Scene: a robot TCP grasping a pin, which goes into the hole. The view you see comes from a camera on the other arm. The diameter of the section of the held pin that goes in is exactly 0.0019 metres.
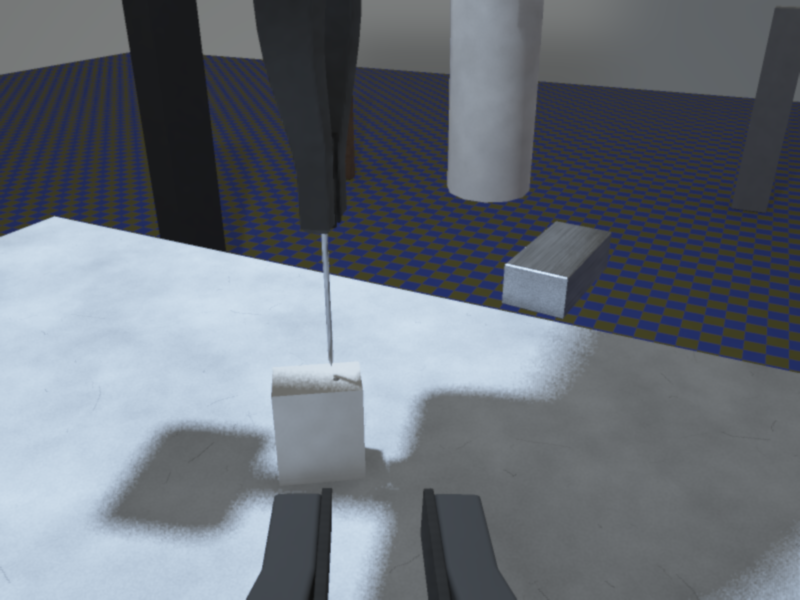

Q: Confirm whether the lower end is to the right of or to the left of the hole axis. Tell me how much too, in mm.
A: left, 2 mm
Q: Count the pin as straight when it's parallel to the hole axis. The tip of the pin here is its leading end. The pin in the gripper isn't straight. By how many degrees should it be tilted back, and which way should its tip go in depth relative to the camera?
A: 2°, tip toward the camera
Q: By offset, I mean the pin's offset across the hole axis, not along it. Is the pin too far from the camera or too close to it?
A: Too far from the camera, by 3 mm.
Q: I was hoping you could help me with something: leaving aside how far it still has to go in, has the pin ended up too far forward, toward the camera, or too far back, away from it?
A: back
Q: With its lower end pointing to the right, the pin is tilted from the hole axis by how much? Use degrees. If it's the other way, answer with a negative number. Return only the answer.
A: 0
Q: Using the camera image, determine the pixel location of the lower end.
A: x=331, y=366
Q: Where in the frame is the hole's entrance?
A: x=336, y=379
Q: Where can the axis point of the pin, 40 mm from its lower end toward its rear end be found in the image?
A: x=325, y=265
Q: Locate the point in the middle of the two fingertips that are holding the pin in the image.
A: x=324, y=224
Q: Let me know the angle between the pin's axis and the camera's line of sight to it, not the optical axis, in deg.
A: 56°
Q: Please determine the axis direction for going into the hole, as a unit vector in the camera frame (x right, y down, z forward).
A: [0.00, 0.89, 0.45]
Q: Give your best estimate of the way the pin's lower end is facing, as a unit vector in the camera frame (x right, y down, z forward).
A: [0.00, 0.87, 0.49]
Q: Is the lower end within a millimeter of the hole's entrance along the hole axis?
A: no
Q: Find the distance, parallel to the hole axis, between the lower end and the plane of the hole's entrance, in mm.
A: 4 mm
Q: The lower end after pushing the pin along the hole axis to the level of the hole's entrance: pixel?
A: x=331, y=375
